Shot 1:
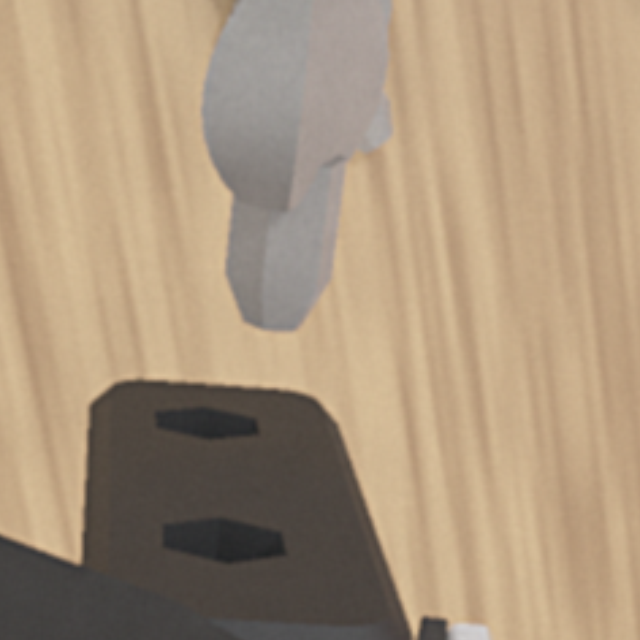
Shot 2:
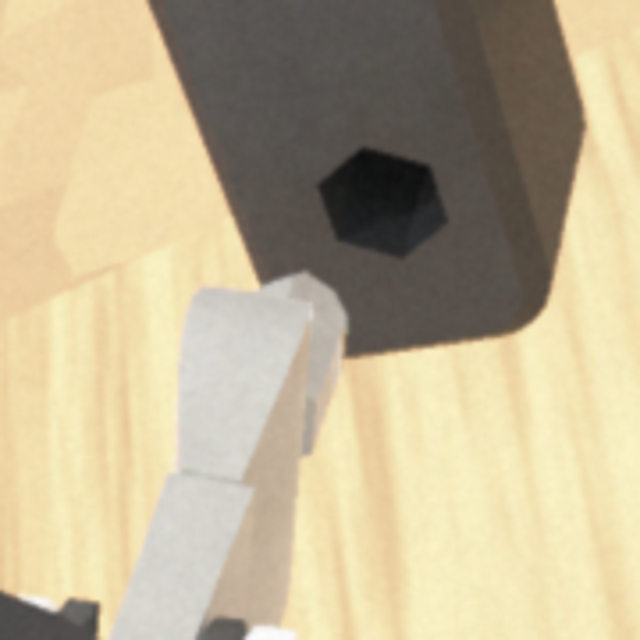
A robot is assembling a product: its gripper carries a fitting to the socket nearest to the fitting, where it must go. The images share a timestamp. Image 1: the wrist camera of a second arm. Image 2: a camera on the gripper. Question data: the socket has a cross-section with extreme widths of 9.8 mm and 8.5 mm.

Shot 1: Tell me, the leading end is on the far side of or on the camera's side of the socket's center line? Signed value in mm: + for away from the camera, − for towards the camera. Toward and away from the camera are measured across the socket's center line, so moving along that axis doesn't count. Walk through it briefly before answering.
Shot 1: leading end at x=272, y=323, socket at x=206, y=423
Shot 2: leading end at x=303, y=301, socket at x=382, y=203
Let g be the gap along the axis, d the offset away from shot 1's camera, and s the offset to the right in shot 1
s ≈ 4.7 mm
In shot 1 it looks 8.4 mm out along the axis: 0.96 g + 0.27 d = 8.4
In shot 2 it looks 7.9 mm out along the axis: 0.6 g + 0.72 d + 0.34 s = 7.9
Solving: g = 8.2 mm, d = 1.9 mm
Answer: 1.9
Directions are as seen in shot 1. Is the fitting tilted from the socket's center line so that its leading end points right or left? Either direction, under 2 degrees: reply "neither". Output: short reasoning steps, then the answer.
Leading end at x=272, y=323
20 mm back along its center line: x=302, y=68
If it were straight, that would be at x=296, y=66
The difference has a component of 5.3 px right
At about 12.97 px/mm, that's 5.3 / 12.97 = 0.4 mm
Its rear end leans asin(0.4 / 20) = 1° that way, so its leading end points left
Answer: neither
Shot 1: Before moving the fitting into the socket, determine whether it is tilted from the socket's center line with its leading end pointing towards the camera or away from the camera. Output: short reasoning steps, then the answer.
Leading end at x=272, y=323
20 mm back along its center line: x=302, y=68
If it were straight, that would be at x=296, y=66
The difference has a component of 1.7 px towards the camera
At about 1.47 px/mm, that's 1.7 / 1.47 = 1.2 mm
Its rear end leans asin(1.2 / 20) = 3° that way, so its leading end points away from the camera
Answer: Away
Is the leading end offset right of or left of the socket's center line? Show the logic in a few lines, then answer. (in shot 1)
Leading end at x=272, y=323, socket at x=206, y=423
Gap along the axis ≈ 8.3 mm
Pushed straight in, it lands at x=263, y=422
Its miss has a component of 56.6 px right
Scale that way ≈ 12.03 px/mm
Offset = 56.6 / 12.03 = 4.7 mm
Answer: Right
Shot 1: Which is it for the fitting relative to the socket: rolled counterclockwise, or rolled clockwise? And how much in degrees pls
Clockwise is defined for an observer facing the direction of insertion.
21 degrees clockwise
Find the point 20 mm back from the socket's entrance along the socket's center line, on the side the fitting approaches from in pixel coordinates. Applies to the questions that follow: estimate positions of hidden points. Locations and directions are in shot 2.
x=330, y=383
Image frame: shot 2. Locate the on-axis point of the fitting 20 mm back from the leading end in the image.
x=235, y=478
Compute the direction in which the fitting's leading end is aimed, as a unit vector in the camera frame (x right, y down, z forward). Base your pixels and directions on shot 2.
[0.26, -0.72, 0.65]
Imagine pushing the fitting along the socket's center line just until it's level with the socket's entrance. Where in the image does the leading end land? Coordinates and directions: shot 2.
x=324, y=229
